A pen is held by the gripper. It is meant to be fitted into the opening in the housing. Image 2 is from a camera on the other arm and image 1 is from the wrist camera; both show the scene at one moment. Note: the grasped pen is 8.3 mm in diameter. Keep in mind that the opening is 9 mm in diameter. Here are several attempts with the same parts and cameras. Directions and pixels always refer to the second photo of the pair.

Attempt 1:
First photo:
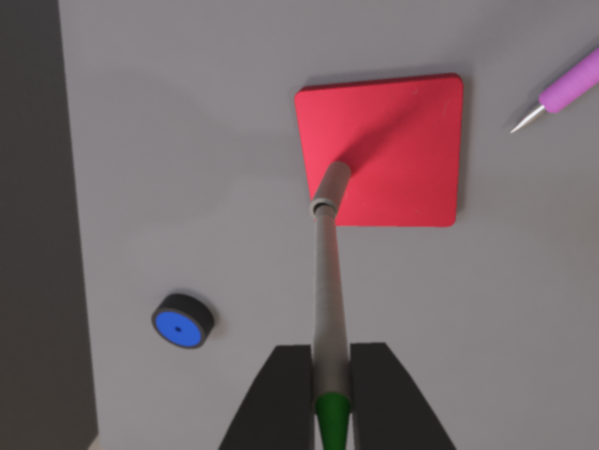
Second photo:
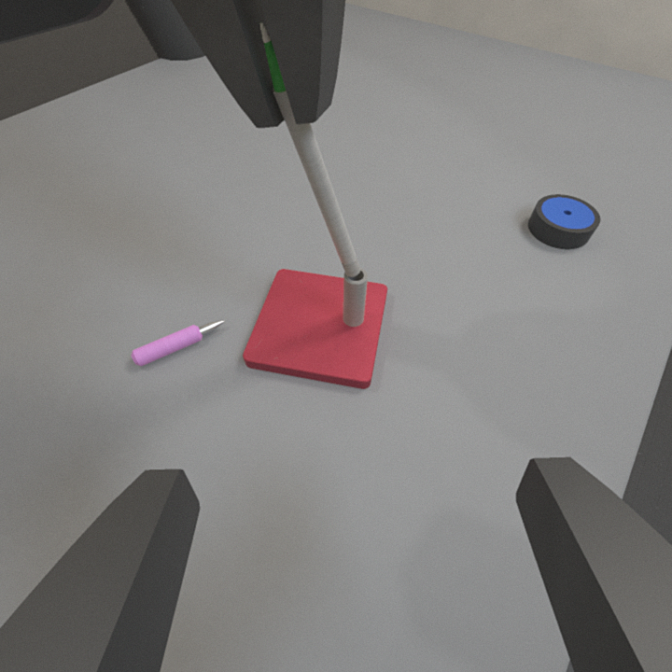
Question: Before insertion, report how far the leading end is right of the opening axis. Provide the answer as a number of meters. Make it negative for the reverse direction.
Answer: -0.002
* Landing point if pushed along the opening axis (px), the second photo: [353, 274]
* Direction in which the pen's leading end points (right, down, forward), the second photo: [0.27, 0.49, 0.83]
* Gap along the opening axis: 0.002 m

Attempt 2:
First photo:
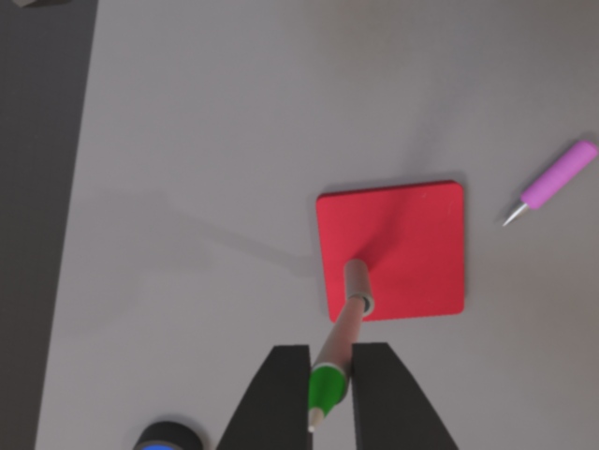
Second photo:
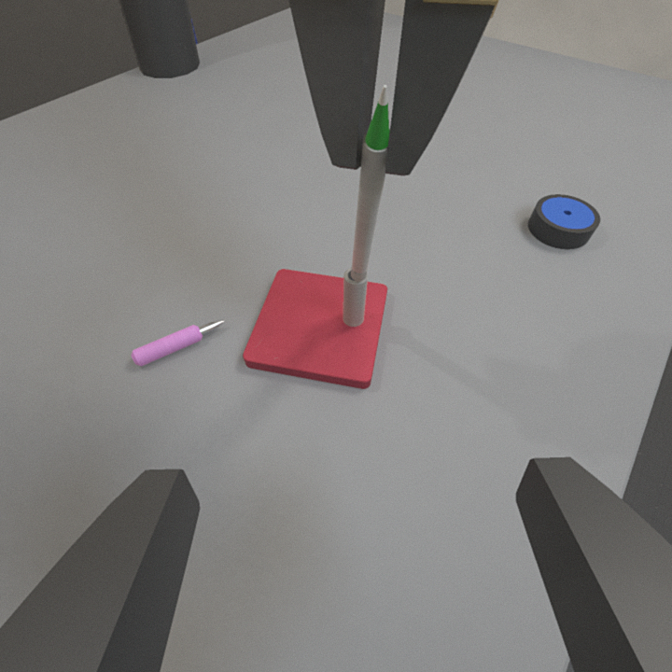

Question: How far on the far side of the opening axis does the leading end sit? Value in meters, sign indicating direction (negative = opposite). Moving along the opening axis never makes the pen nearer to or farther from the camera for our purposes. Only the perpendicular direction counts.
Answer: -0.003

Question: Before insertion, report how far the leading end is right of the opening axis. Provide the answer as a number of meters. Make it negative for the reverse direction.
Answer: +0.001
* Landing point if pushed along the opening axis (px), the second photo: [358, 279]
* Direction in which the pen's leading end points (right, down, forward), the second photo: [0.00, 0.24, 0.97]
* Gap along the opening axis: 0.004 m

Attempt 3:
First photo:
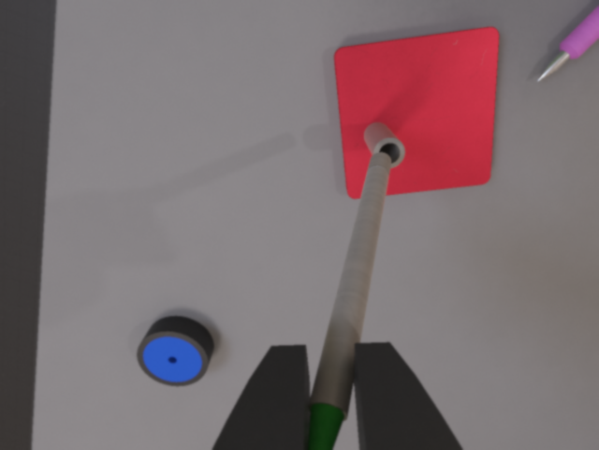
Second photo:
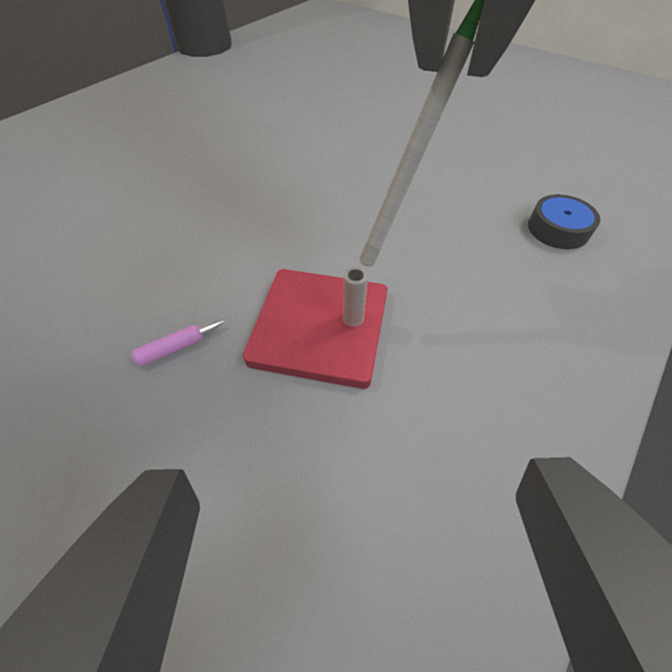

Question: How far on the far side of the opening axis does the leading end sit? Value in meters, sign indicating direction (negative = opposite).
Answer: -0.001

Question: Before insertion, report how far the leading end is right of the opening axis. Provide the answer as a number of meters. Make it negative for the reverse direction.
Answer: +0.005
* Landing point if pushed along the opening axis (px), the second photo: [364, 277]
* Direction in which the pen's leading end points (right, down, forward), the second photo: [-0.31, 0.70, 0.64]
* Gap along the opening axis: 0.011 m

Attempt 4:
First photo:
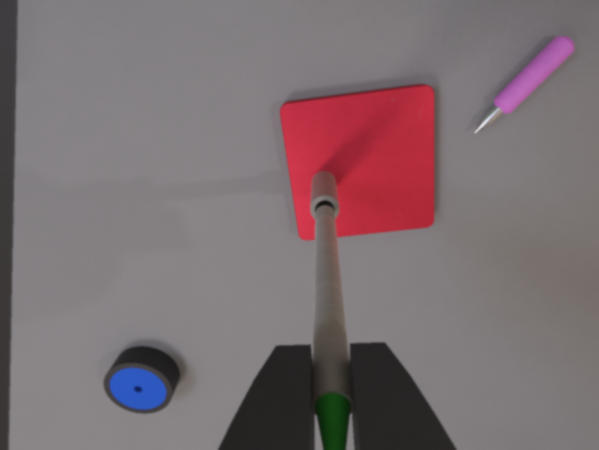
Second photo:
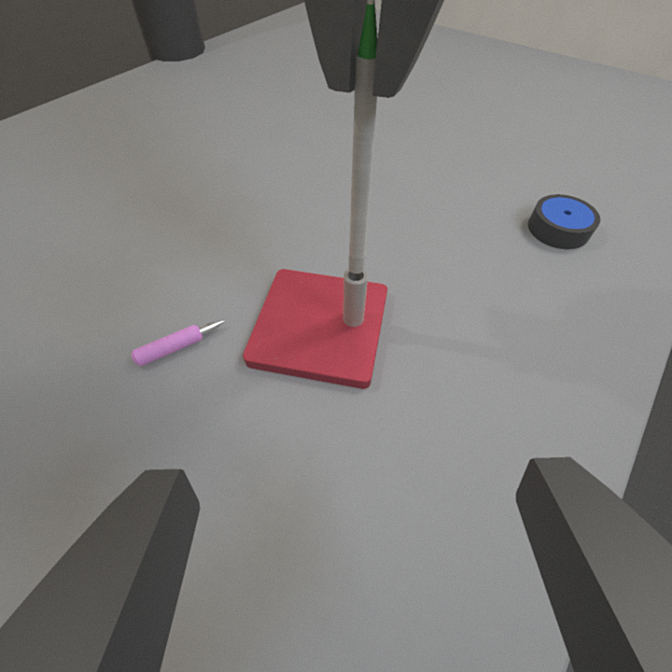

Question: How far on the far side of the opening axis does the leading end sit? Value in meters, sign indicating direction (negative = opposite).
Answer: 0.000

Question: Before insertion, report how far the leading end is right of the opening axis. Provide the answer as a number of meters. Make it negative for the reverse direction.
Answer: 0.000
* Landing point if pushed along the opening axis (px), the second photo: [355, 275]
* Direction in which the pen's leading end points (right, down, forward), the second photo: [0.00, 0.58, 0.81]
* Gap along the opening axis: 0.004 m

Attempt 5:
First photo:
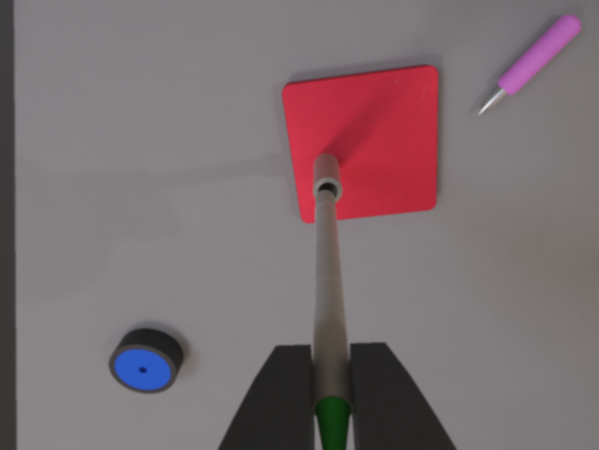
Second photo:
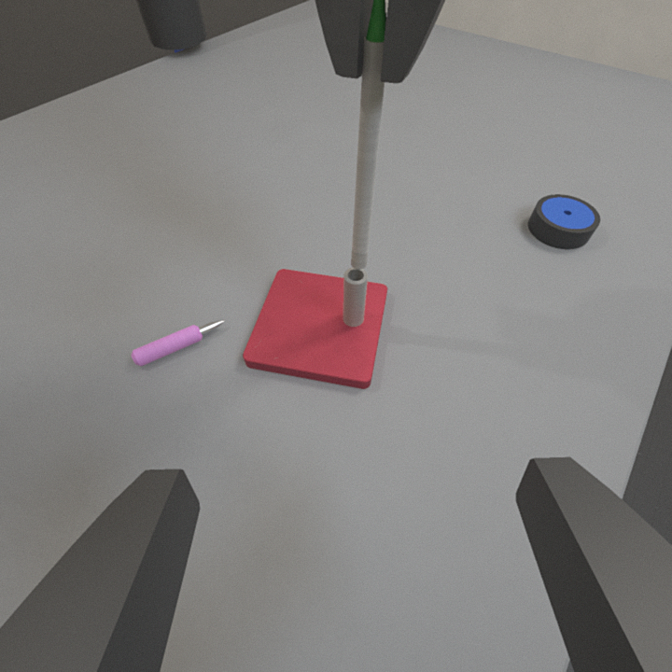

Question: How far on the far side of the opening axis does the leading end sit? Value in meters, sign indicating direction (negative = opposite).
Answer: -0.001

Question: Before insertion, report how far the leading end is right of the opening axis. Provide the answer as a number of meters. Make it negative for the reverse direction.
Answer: +0.001
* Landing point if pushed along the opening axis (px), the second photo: [358, 275]
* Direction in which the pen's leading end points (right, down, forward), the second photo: [-0.01, 0.62, 0.79]
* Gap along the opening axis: 0.008 m

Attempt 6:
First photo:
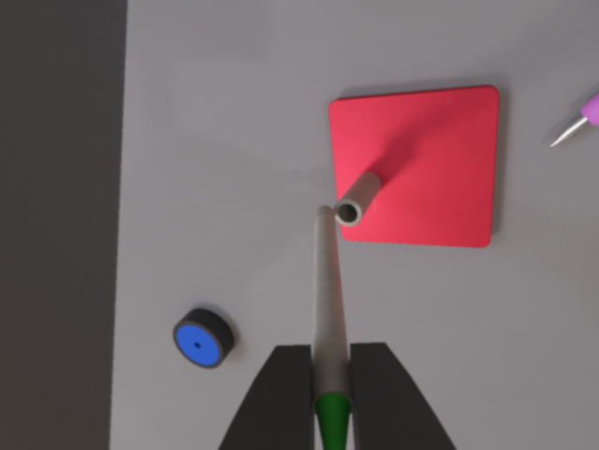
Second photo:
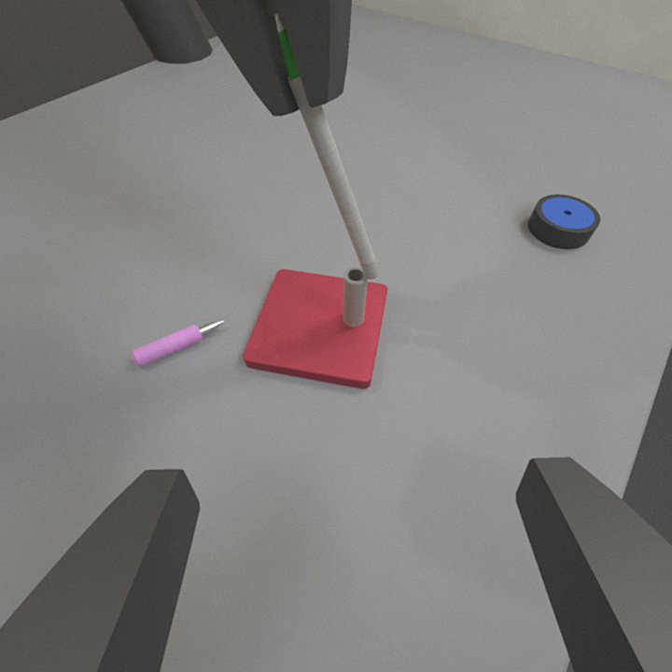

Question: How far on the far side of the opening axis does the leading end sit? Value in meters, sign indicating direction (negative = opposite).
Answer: -0.002

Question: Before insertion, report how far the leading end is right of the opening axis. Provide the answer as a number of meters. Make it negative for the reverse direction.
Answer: +0.009
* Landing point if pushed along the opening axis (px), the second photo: [372, 278]
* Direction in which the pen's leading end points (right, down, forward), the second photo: [0.34, 0.61, 0.71]
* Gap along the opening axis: 0.003 m
